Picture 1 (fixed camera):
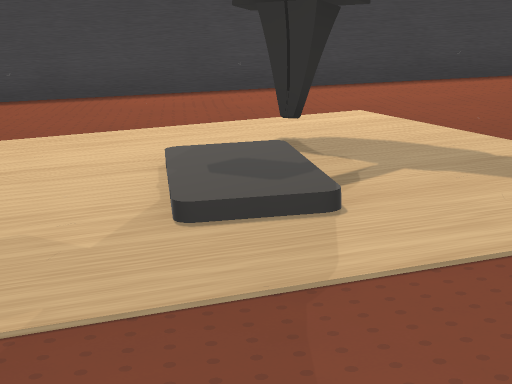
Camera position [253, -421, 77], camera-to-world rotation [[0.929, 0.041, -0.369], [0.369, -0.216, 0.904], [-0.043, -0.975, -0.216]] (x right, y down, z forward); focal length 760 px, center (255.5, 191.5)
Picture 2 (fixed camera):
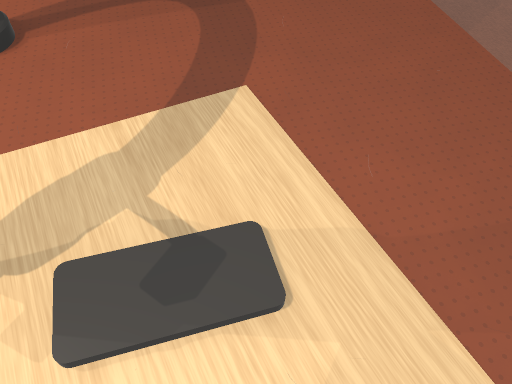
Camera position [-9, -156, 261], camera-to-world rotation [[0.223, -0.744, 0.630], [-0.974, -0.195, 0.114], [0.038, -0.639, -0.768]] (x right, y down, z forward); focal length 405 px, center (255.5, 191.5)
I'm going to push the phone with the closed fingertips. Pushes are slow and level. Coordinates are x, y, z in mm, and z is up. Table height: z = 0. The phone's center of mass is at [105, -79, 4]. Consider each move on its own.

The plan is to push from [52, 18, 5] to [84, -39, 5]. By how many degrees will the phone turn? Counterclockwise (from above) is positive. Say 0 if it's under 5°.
0

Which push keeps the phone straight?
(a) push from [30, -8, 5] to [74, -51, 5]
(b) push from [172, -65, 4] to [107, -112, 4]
(a)

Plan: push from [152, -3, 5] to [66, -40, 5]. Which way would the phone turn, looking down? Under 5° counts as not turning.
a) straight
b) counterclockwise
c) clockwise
b

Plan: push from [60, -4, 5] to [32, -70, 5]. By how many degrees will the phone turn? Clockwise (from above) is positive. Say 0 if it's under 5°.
-26

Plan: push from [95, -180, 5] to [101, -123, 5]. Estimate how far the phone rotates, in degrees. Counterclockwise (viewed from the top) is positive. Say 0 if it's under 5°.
11

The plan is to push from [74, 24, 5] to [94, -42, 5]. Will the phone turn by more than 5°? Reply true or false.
false

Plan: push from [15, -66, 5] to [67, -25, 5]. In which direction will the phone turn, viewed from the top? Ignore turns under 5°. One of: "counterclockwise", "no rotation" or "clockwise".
clockwise

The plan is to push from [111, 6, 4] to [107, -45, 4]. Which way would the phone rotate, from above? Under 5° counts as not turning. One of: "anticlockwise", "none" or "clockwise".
anticlockwise

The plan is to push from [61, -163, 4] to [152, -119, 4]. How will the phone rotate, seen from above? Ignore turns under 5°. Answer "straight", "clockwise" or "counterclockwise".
counterclockwise

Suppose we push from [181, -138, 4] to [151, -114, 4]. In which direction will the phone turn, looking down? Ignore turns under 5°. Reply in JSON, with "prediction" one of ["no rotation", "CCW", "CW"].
{"prediction": "no rotation"}

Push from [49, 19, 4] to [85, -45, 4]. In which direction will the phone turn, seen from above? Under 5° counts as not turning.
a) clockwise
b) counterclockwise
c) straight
c
